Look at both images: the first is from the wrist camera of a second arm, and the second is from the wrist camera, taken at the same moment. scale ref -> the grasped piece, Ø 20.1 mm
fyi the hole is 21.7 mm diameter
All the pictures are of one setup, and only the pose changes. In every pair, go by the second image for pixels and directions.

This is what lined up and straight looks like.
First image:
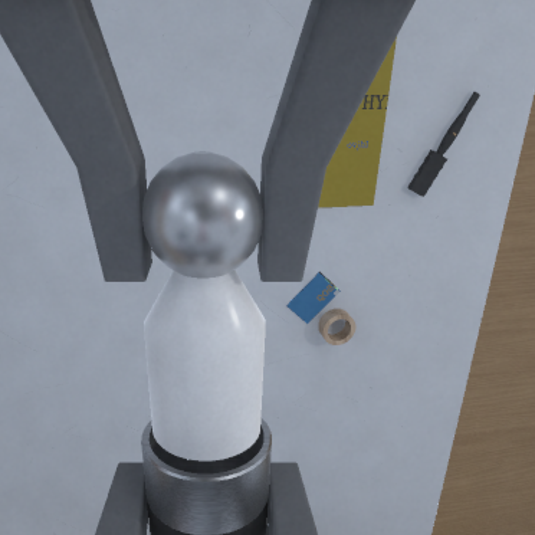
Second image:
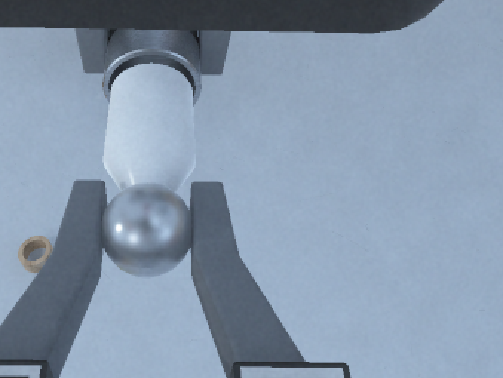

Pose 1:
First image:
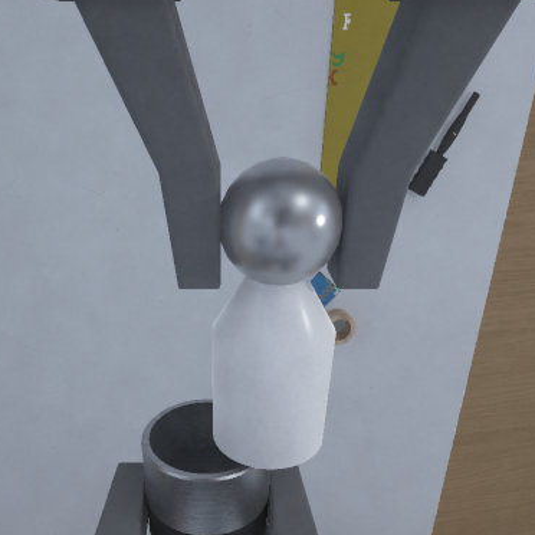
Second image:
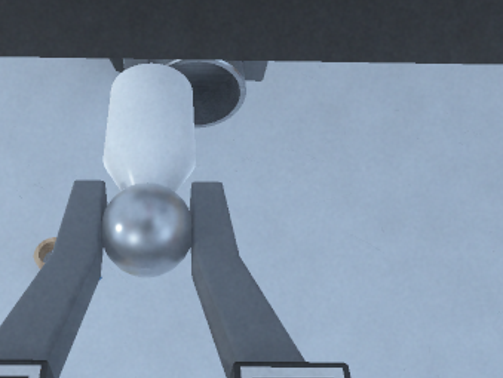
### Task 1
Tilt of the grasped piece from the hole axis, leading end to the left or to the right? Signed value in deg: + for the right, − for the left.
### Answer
0

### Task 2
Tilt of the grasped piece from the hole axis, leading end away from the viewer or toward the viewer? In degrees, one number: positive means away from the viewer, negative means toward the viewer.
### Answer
0

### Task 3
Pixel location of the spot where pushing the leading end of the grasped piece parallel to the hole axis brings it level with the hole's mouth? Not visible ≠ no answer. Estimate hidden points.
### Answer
(152, 90)

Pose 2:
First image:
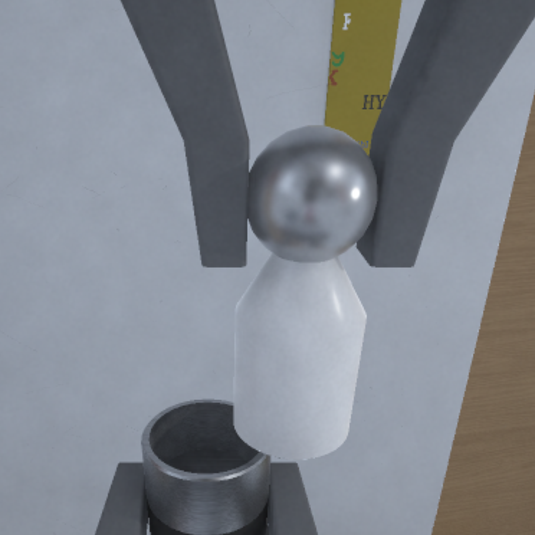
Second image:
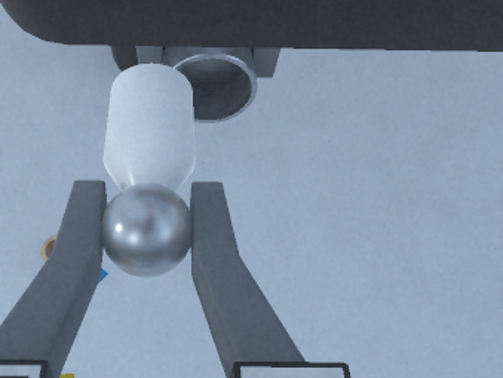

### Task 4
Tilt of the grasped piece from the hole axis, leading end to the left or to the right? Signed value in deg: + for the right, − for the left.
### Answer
0

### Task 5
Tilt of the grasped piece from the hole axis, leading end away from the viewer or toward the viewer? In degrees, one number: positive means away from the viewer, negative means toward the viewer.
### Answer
0

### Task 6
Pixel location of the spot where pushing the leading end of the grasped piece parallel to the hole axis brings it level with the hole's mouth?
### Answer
(152, 78)

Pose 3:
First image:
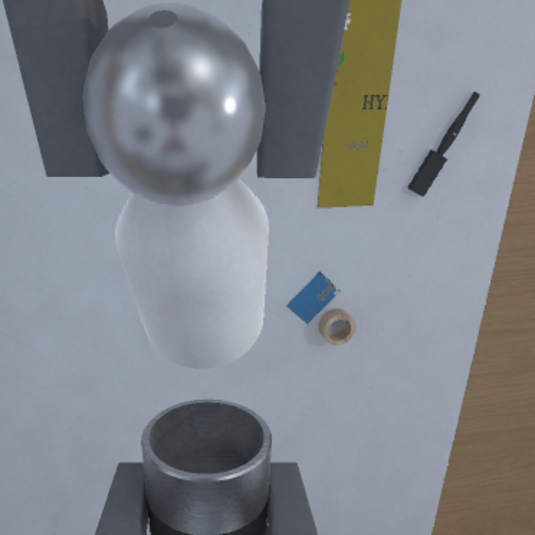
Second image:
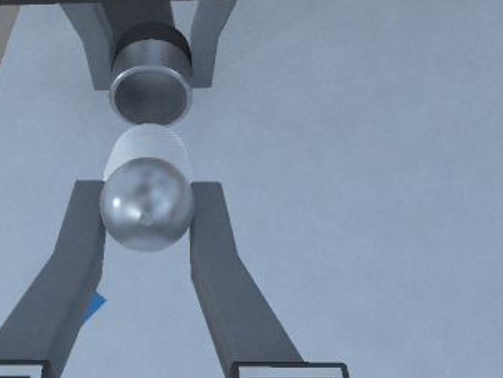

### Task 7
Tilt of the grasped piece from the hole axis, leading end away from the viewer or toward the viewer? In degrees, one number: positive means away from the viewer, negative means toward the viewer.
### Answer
33

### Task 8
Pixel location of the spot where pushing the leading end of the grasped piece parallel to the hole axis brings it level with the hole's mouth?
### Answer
(152, 104)

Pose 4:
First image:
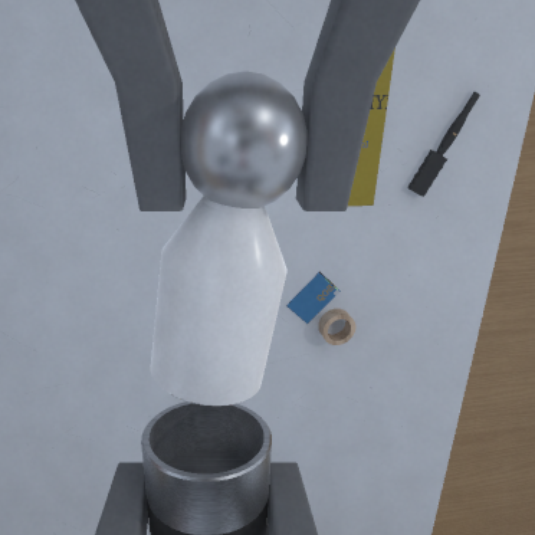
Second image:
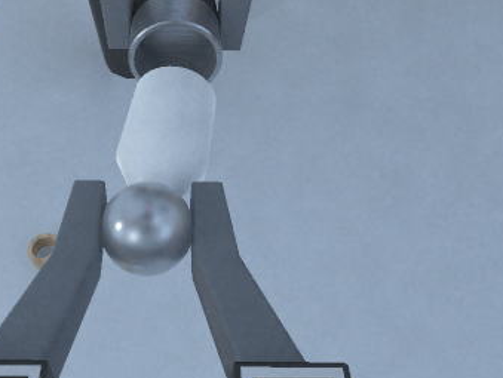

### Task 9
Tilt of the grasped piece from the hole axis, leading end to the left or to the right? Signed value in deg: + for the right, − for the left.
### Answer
9

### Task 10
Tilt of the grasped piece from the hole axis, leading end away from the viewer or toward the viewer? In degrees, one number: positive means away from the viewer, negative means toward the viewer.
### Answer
0

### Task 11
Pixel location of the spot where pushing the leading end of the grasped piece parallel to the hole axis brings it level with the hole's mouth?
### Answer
(175, 67)

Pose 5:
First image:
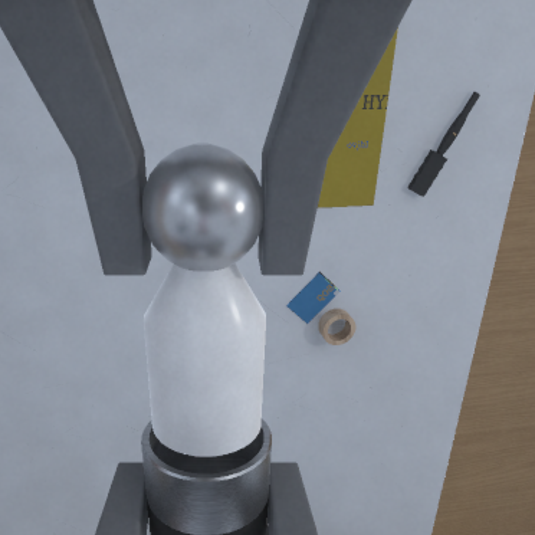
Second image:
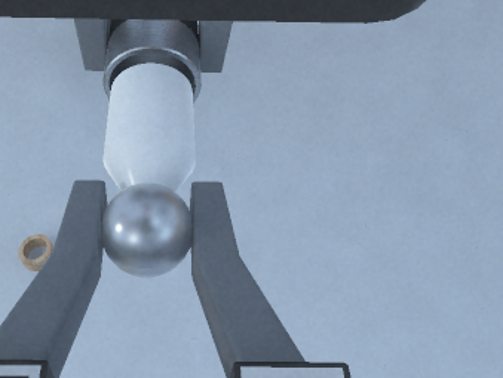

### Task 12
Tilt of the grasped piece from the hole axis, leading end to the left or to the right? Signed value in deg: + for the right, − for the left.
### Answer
0

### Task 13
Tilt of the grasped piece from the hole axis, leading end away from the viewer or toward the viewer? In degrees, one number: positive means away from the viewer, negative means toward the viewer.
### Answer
0

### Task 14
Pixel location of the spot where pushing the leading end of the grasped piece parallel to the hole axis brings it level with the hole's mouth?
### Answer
(152, 85)
